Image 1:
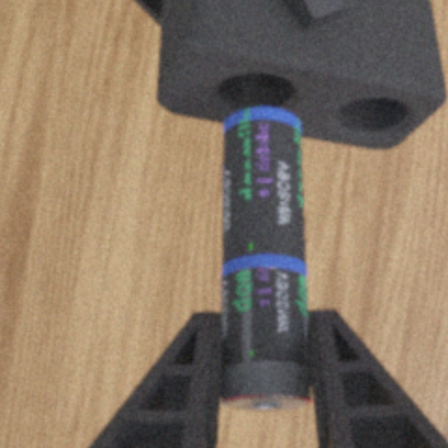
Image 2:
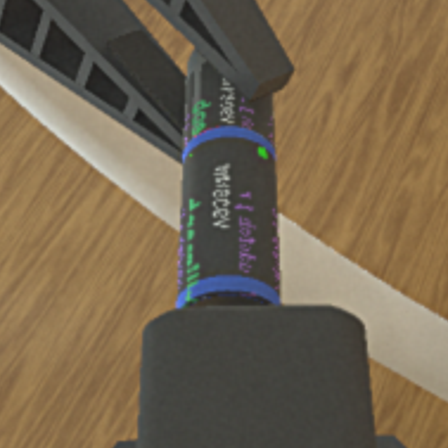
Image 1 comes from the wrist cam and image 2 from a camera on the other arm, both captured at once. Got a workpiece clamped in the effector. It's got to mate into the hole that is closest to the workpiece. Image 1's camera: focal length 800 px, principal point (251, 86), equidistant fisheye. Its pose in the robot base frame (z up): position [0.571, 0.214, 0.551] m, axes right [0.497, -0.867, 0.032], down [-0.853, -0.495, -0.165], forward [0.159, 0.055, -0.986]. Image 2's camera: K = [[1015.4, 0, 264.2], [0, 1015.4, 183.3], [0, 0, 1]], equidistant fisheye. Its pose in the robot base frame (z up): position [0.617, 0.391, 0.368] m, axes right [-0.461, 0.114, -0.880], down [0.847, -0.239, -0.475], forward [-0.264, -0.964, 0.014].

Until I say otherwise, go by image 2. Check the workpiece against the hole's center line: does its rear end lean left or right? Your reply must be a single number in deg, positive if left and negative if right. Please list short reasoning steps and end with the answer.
Tip at (229, 322)
50 mm back along its center line: (229, 115)
If it were straight, that would be at (228, 116)
The difference has a component of 0.9 px right
At about 4.9 px/mm, that's 0.9 / 4.9 = 0.2 mm
Its rear end leans asin(0.2 / 50) = 0° that way
So: 0

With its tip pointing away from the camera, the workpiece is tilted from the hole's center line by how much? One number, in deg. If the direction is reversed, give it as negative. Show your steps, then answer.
Tip at (229, 322)
50 mm back along its center line: (229, 115)
If it were straight, that would be at (228, 116)
The difference has a component of 0.4 px toward the camera
At about 3.47 px/mm, that's 0.4 / 3.47 = 0.1 mm
Its rear end leans asin(0.1 / 50) = 0° that way
So: 0

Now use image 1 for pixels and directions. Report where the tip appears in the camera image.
(261, 126)

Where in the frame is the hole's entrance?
(255, 97)

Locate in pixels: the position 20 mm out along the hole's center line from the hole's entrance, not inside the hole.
(256, 170)

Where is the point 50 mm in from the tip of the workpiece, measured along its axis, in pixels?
(265, 334)

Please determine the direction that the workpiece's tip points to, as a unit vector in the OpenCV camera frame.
[-0.01, -0.85, 0.53]

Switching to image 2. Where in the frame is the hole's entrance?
(257, 375)

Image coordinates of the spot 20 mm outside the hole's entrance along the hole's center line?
(255, 278)

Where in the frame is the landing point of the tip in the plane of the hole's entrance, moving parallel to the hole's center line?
(229, 374)

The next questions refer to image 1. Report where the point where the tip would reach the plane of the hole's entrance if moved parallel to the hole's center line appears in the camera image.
(261, 88)
